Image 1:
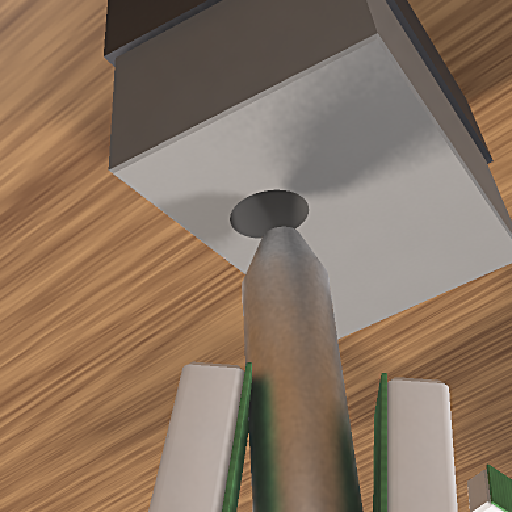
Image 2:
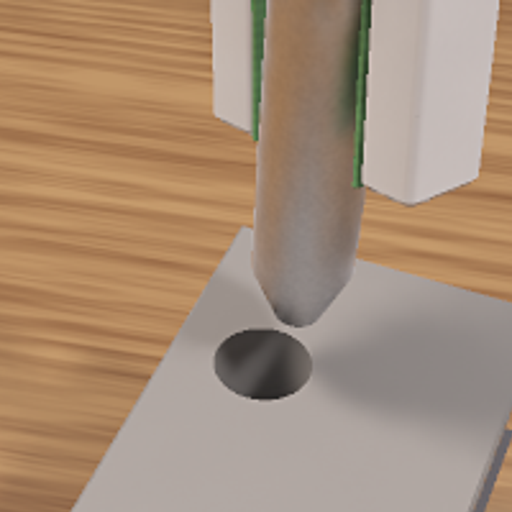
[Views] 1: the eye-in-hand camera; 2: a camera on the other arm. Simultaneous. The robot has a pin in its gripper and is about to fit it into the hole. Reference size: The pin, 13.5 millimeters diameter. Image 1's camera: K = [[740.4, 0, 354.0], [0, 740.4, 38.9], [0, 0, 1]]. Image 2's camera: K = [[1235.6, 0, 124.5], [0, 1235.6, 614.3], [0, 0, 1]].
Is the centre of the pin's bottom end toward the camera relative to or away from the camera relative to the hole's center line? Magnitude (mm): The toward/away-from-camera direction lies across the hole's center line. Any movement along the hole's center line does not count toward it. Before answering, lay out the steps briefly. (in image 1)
Image 1: tip at (281,238), hole at (269,215)
Image 2: tip at (297,311), hole at (262,363)
Let g be the gap along the axis, d the offset away from image 1's camera, and s the offset to the right in image 1
s ≈ 1.3 mm
In image 1 it looks 4.0 mm out along the axis: 0.81 g + 0.58 d = 4.0
In image 2 it looks 7.3 mm out along the axis: 0.7 g - 0.53 d - 0.48 s = 7.3
Solving: g = 8.0 mm, d = -4.3 mm
Answer: 4.3 mm toward

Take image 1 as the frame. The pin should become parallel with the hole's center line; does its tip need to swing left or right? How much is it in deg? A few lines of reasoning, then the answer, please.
Tip at (281,238)
30 mm back along its center line: (299,428)
If it were straight, that would be at (308,427)
The difference has a component of 8.8 px left
At about 7.55 px/mm, that's 8.8 / 7.55 = 1.2 mm
Its rear end leans asin(1.2 / 30) = 2° that way, so its tip points right
Answer: 2° left
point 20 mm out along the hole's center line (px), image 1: (284,320)
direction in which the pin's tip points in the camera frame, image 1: [-0.16, -0.65, 0.74]
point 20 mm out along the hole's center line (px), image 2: (275,251)
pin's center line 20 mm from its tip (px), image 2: (310,185)
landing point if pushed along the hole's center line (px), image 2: (291,354)
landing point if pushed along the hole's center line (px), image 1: (275,198)
